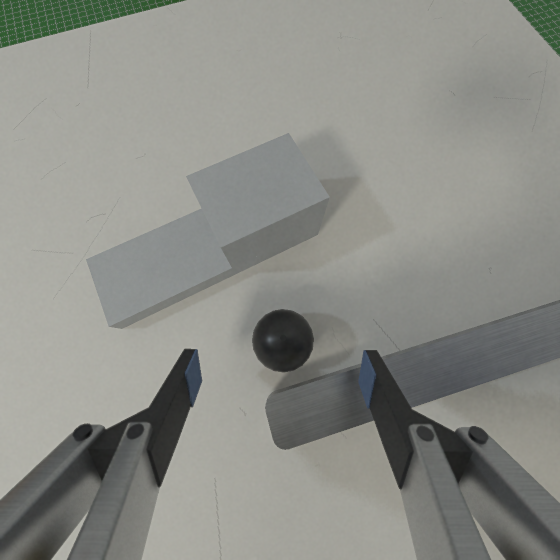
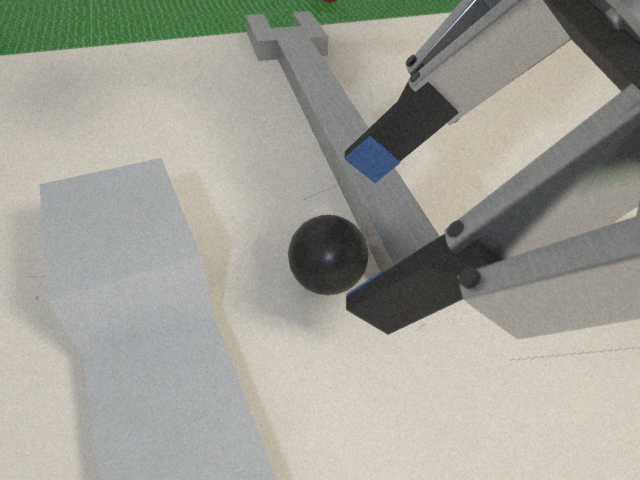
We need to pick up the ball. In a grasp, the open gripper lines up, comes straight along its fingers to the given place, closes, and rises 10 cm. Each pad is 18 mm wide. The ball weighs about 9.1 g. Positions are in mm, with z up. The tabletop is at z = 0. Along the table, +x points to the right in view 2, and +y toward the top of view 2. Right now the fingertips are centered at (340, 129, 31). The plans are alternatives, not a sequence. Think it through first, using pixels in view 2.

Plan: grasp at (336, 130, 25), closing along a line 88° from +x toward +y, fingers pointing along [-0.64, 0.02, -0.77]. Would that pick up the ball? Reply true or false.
Open fingertips: (351, 317) and (348, 182)
Their height above the table: 25 mm
Way in: clear.
The fingers overlap it by 3 mm from their tips.
They meet a corner or a slope.
That's too steep for friction to hold.
Answer: false

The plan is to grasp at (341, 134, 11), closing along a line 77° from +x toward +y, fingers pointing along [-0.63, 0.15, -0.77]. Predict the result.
Open fingertips: (341, 329) and (371, 202)
Their height above the table: 11 mm
Way in: a finger hits the wrench at (404, 196).
Answer: A finger hits the wrench on the way in.

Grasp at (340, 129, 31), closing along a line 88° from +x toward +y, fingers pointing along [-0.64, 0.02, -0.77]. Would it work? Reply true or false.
Open fingertips: (367, 307) and (360, 171)
Their height above the table: 31 mm
Way in: clear.
Between the pads: nothing. They close 4 mm short of it.
Answer: false
